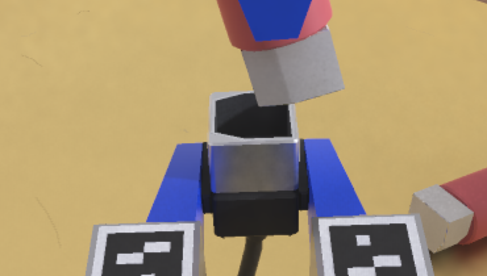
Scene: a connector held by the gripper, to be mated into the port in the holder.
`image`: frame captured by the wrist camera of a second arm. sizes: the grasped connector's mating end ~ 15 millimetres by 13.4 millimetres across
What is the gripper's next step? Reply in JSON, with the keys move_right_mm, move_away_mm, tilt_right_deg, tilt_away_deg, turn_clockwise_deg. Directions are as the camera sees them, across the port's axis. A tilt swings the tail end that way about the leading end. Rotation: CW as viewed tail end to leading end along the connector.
{"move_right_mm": -7.9, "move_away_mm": 14.5, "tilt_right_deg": 15, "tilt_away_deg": -6, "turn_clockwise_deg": 3}

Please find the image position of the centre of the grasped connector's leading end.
(297, 82)

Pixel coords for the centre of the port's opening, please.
(252, 114)

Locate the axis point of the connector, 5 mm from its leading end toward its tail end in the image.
(289, 54)

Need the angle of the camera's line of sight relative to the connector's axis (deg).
65.0°

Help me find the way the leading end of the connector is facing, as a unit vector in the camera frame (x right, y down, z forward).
[0.29, 0.85, 0.44]

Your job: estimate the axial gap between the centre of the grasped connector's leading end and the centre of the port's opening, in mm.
15.7 mm

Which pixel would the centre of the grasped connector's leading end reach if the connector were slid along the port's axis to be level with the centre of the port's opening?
(297, 160)

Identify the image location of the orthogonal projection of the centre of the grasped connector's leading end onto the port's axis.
(249, 40)
